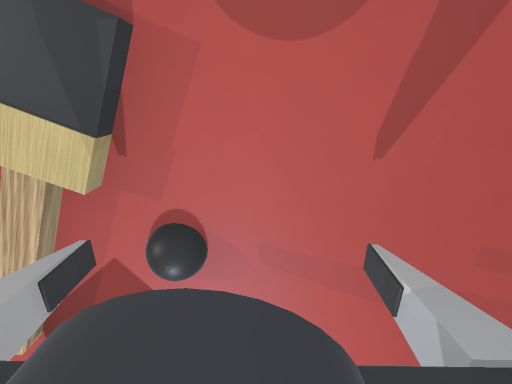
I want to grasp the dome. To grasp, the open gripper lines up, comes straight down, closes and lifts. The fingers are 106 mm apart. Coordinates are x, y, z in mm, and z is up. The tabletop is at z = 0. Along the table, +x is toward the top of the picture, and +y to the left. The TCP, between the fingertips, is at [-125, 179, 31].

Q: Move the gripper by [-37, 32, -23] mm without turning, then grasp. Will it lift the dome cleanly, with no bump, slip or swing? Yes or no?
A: No

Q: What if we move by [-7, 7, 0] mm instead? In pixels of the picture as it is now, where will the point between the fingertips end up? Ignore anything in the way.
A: [213, 268]

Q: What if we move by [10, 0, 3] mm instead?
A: [227, 235]
